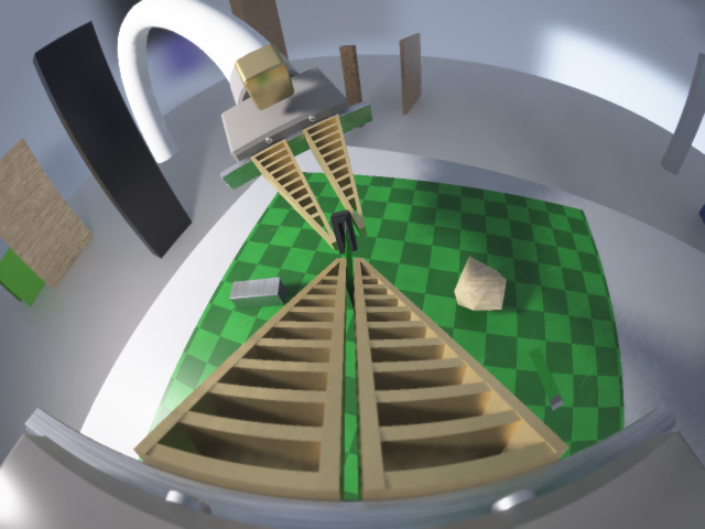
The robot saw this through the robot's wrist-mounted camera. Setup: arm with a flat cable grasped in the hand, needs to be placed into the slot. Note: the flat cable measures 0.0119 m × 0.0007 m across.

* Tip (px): [348, 232]
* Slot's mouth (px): [343, 235]
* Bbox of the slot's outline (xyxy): [338, 223, 348, 248]
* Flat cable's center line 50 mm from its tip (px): [350, 288]
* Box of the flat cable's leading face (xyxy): [344, 222, 351, 243]
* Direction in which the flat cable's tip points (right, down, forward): [-0.03, -0.49, 0.87]
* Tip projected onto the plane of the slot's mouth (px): [348, 231]
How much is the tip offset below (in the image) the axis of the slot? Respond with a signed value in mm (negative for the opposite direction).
-2
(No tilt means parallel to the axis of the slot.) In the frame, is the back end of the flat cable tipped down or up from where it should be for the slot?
down
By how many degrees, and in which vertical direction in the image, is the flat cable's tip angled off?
12° up
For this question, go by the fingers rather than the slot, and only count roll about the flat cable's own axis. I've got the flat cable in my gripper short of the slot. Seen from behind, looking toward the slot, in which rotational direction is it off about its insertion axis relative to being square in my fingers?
Counter-clockwise
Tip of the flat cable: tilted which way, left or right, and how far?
2° to the left
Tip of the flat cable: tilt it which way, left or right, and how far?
2° to the right
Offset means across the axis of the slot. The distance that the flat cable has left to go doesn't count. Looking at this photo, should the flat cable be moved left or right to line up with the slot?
It should be moved left.
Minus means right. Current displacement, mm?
-3 mm
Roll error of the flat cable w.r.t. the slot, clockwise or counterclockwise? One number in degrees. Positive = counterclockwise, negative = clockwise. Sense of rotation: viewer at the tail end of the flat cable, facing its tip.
0
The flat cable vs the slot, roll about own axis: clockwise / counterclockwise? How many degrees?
0°
